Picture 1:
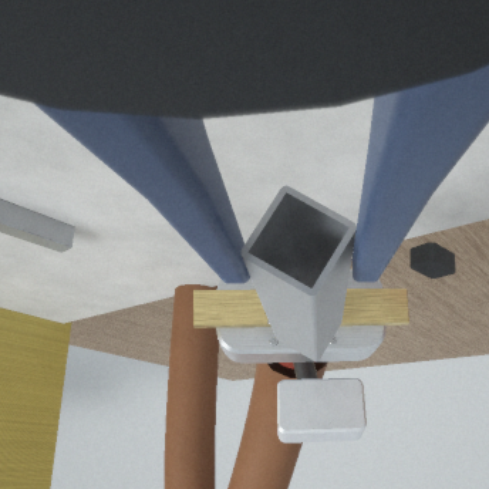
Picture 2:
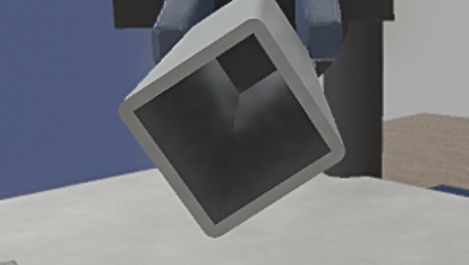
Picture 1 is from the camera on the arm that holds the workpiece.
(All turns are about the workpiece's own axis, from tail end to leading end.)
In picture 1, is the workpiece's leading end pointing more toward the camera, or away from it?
away
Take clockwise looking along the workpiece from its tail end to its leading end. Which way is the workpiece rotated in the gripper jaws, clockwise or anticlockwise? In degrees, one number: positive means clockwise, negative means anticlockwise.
31
